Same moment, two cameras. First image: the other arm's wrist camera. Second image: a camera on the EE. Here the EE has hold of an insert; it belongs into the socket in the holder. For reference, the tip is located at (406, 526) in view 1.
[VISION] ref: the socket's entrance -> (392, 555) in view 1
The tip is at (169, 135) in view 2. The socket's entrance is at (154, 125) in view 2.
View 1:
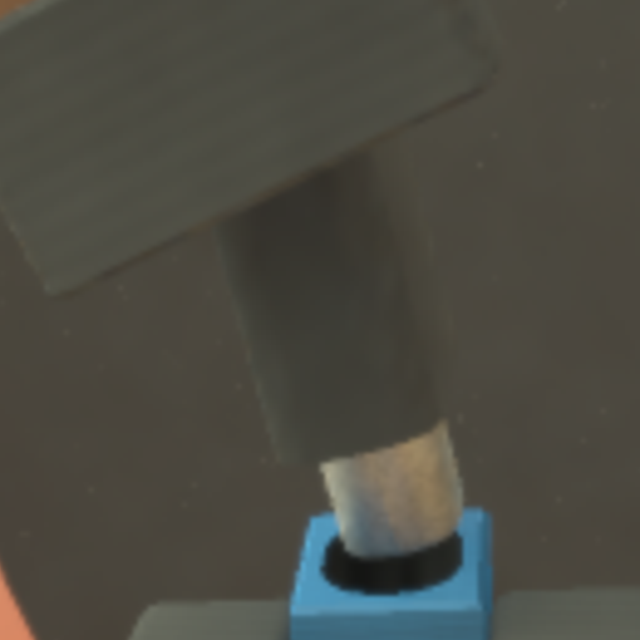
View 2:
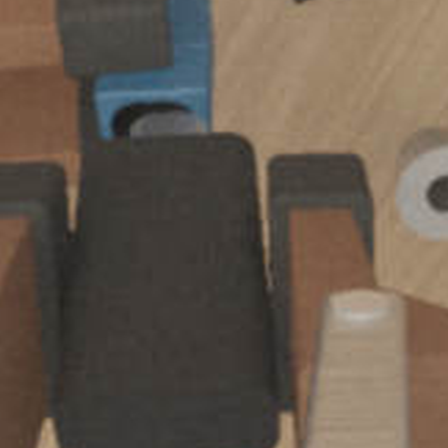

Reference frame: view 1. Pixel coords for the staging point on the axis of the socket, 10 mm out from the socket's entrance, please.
(383, 400)

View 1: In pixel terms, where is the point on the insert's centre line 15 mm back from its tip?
(343, 294)

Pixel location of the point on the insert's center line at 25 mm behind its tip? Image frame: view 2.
(168, 245)

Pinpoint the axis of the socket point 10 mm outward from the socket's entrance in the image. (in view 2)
(150, 178)

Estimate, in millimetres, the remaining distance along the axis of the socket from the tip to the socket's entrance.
1.1 mm

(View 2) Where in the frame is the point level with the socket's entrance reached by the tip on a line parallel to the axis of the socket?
(169, 129)

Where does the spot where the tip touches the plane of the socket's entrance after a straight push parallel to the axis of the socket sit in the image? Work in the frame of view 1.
(407, 542)

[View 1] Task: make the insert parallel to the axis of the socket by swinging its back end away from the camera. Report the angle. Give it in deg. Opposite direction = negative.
-4

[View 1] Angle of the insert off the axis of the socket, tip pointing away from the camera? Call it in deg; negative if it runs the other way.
-4

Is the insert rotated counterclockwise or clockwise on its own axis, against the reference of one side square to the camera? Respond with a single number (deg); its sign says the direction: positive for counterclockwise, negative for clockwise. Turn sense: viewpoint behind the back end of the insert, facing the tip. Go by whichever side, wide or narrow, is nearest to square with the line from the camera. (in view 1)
-10

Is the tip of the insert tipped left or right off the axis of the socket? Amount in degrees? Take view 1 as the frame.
11° right

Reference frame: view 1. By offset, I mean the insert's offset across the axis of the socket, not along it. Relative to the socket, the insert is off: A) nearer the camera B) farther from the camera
B

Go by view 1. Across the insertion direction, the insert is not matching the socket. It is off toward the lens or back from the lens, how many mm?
Back from the lens, 1.9 mm.

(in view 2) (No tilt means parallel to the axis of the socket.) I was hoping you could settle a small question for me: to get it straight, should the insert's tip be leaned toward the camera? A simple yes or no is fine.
Yes
